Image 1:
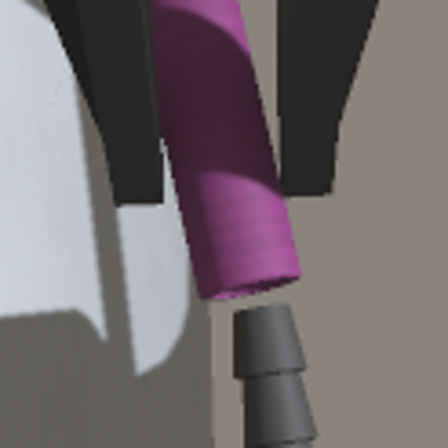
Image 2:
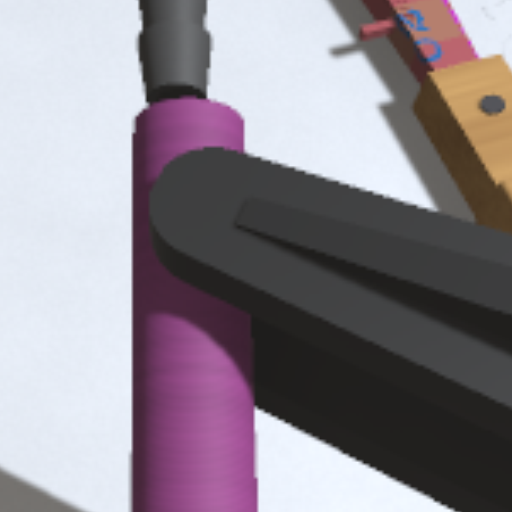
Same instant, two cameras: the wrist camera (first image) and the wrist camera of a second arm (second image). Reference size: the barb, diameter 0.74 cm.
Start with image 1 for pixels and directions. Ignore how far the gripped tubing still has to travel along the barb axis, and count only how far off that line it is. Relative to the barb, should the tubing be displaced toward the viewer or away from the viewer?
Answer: Away from the viewer
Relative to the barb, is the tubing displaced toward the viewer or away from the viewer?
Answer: Toward the viewer
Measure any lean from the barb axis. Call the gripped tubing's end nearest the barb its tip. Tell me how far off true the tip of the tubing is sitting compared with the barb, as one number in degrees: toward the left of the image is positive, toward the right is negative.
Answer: -4°
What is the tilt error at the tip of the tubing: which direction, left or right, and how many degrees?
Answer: Right, 4°
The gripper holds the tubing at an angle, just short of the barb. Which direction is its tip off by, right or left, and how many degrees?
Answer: Right, 4 degrees
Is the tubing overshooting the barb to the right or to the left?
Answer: left
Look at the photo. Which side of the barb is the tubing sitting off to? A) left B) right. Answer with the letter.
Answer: A
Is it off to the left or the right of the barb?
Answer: left
